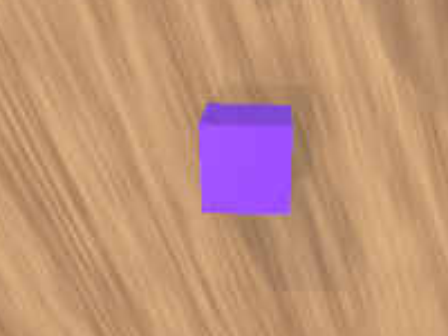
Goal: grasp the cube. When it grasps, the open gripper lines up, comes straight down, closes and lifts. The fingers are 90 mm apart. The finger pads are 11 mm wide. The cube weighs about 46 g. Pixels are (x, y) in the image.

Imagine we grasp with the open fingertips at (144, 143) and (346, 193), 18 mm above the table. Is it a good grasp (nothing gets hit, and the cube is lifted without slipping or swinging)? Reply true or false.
true
